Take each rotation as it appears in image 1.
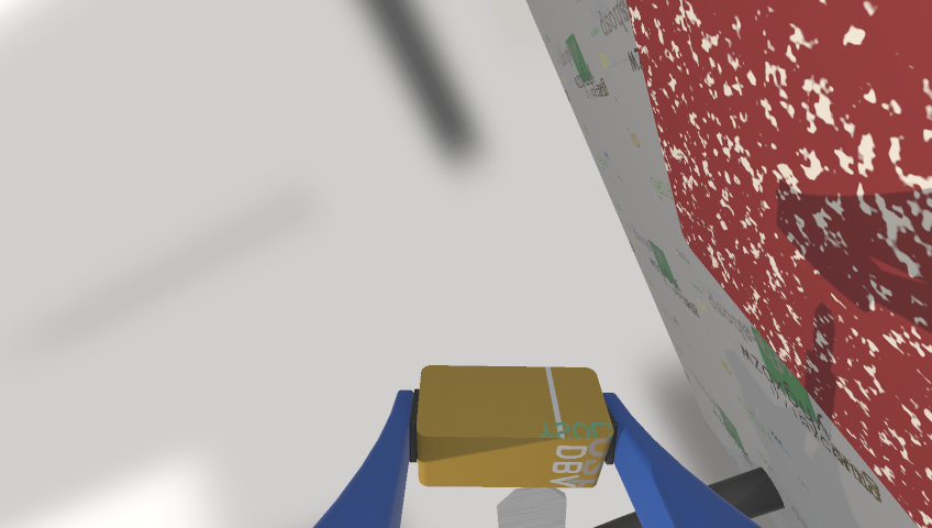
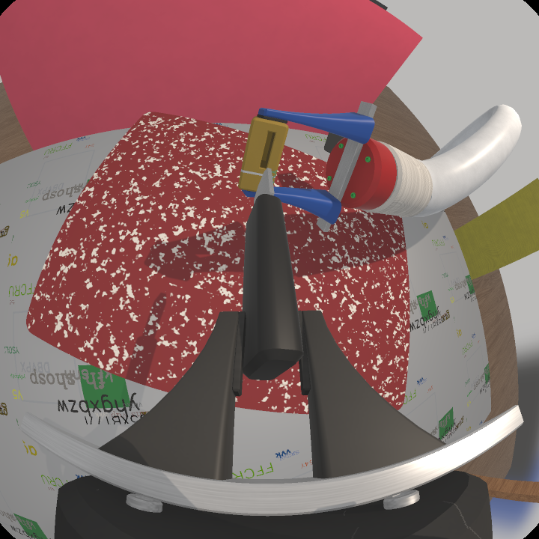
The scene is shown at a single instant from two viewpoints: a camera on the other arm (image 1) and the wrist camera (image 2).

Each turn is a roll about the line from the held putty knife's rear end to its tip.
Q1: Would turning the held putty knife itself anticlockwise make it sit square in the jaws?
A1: No

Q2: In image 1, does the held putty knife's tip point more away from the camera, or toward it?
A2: Toward

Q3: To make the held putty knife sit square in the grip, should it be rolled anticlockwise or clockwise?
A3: Clockwise
